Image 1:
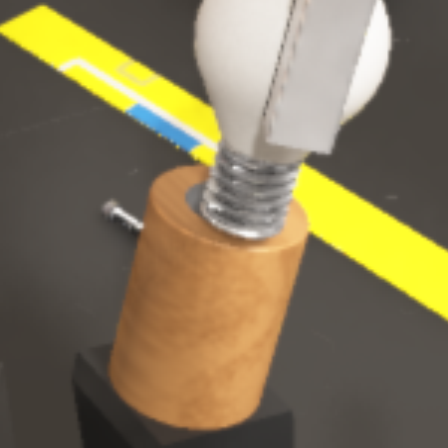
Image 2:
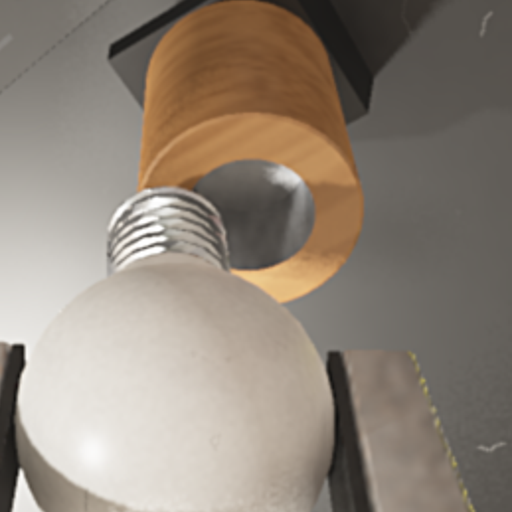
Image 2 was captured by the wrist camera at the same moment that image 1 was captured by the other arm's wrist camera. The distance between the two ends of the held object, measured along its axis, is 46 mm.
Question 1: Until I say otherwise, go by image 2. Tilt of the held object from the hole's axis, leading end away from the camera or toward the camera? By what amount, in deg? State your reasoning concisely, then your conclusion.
Leading end at (166, 234)
30 mm back along its center line: (173, 410)
If it were straight, that would be at (160, 404)
The difference has a component of 6.1 px away from the camera
At about 8.25 px/mm, that's 6.1 / 8.25 = 0.7 mm
Its back end leans asin(0.7 / 30) = 1° that way, so its leading end points toward the camera
So: 1 degree toward

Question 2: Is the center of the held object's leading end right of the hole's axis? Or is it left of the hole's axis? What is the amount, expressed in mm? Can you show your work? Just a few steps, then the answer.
Leading end at (166, 234), hole at (249, 216)
Gap along the axis ≈ 3.3 mm
Pushed straight in, it lands at (166, 219)
Its miss has a component of 82.6 px left
Scale that way ≈ 8.47 px/mm
Offset = 82.6 / 8.47 = 9.8 mm
So: 9.8 mm left

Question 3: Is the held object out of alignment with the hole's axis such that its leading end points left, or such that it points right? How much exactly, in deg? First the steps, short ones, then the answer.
Leading end at (166, 234)
30 mm back along its center line: (173, 410)
If it were straight, that would be at (160, 404)
The difference has a component of 13.4 px right
At about 10.67 px/mm, that's 13.4 / 10.67 = 1.3 mm
Its back end leans asin(1.3 / 30) = 2° that way, so its leading end points left
So: 2 degrees left

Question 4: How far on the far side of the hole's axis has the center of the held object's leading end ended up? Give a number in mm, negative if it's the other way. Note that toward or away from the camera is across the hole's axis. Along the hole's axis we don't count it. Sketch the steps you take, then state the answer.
Image 2: leading end at (166, 234), hole at (249, 216)
Image 1: leading end at (241, 218), hole at (231, 205)
Let g be the gap along the axis, d the offset away from image 2's camera, and s the offset to the right in image 2
s ≈ -9.8 mm
In image 2 it looks 1.2 mm out along the axis: 0.52 g + 0.85 d + 0.06 s = 1.2
In image 1 it looks -1.7 mm out along the axis: 0.88 g + 0.1 d + 0.47 s = -1.7
Solving: g = 3.3 mm, d = 0.1 mm
So: 0.1

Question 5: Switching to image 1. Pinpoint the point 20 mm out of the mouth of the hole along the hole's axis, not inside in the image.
(259, 99)

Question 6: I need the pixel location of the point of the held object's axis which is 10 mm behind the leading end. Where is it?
(257, 163)

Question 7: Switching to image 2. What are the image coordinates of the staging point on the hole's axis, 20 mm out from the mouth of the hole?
(257, 317)

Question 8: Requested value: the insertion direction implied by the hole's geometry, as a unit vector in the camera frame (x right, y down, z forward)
[0.04, -0.50, 0.86]

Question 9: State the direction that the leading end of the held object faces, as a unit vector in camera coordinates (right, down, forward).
[0.00, -0.52, 0.85]

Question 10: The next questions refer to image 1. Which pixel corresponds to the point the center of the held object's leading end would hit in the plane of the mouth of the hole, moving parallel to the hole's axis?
(236, 236)
